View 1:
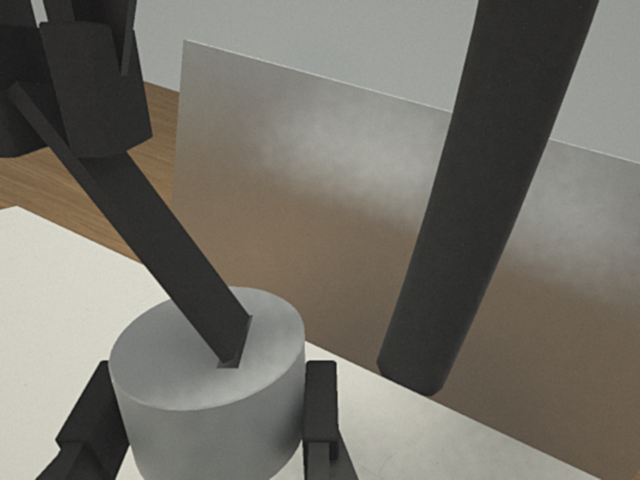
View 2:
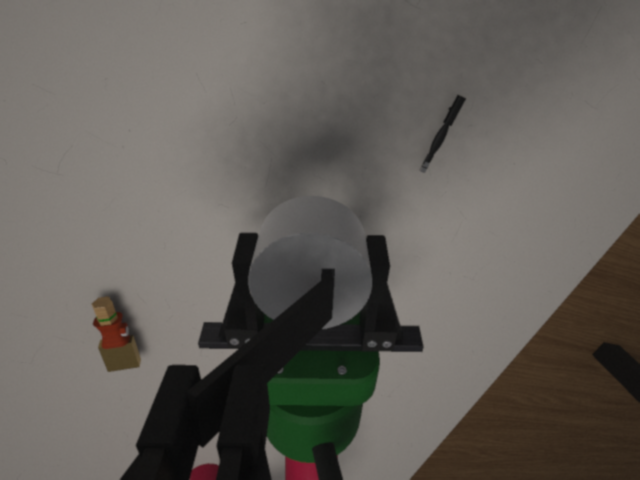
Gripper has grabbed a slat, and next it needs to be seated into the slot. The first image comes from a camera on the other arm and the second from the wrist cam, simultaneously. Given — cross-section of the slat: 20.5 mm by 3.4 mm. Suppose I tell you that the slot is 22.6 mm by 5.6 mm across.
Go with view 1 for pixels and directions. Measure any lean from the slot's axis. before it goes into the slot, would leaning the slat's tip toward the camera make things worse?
yes

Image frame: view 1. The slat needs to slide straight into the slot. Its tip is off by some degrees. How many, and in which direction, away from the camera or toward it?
16 degrees, toward the camera.

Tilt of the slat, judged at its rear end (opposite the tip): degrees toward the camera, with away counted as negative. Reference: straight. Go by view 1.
-16°

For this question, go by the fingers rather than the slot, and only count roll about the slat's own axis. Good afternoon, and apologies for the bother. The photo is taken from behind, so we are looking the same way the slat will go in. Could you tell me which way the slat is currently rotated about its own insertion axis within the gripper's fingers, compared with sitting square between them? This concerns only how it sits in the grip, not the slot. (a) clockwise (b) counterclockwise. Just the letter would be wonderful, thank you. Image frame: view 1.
a

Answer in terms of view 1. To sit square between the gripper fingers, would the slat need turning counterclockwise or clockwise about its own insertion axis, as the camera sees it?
Counterclockwise

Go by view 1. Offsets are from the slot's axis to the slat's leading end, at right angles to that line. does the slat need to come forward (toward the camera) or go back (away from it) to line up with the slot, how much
back, 2 mm

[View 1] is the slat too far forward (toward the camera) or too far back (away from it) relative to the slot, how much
too far forward, 2 mm

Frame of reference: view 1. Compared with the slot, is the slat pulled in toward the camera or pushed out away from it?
Pulled in

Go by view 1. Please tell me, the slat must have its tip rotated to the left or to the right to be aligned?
To the left.
